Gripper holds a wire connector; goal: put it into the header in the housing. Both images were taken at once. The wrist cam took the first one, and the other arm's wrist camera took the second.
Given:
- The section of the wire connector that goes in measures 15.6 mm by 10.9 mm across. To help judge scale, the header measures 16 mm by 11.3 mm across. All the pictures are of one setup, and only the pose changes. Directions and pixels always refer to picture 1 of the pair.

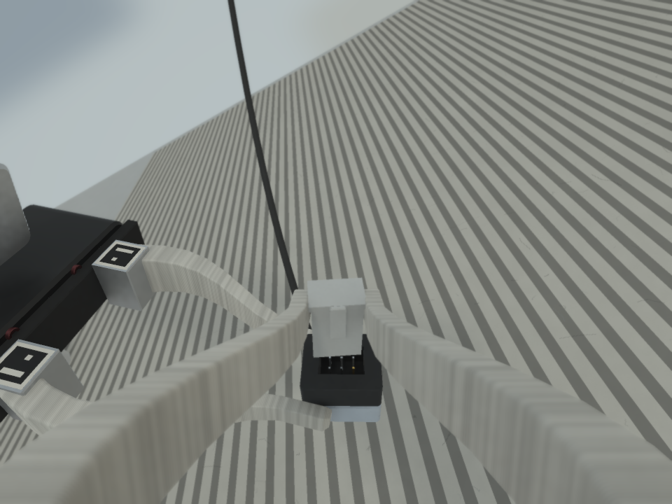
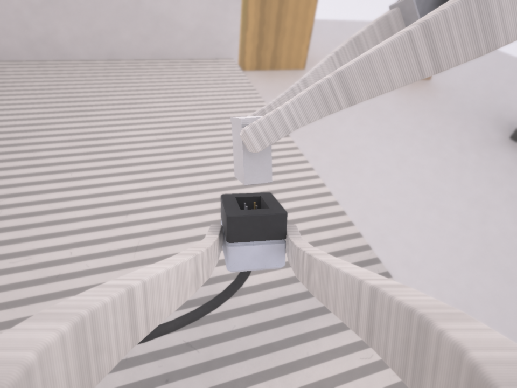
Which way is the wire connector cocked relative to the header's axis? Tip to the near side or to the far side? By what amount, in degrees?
2.7° to the near side
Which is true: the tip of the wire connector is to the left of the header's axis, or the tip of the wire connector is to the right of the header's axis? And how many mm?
2 mm left
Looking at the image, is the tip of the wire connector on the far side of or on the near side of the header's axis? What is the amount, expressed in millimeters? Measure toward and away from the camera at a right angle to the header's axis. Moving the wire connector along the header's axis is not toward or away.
0 mm
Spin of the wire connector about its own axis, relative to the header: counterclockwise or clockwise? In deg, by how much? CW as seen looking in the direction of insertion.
6.2° counterclockwise
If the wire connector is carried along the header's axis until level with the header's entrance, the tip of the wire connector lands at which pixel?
[336, 359]
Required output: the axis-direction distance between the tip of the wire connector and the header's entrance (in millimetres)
10

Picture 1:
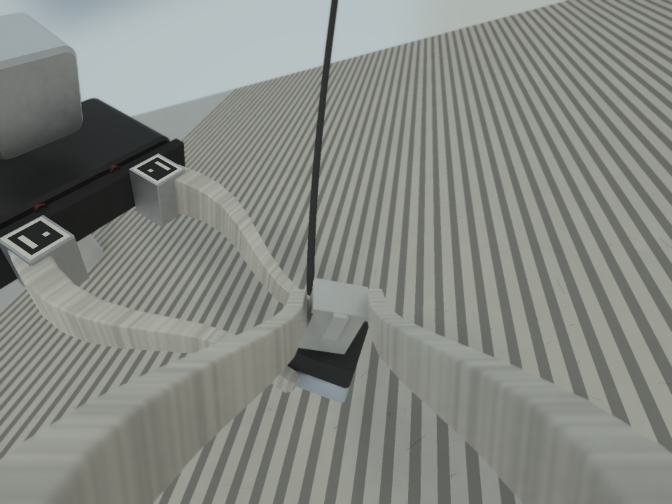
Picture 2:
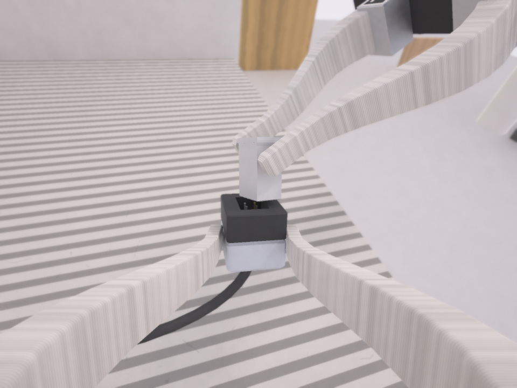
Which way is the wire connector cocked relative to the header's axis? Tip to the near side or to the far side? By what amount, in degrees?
1.6° to the far side
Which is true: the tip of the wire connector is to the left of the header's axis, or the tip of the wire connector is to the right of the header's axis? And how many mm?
1 mm left
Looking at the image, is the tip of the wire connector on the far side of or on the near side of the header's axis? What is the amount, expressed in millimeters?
3 mm to the near side
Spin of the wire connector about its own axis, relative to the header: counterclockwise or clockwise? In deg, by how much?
17.7° counterclockwise
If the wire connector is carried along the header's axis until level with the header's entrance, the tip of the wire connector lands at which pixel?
[321, 340]
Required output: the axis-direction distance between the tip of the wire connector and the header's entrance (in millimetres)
2
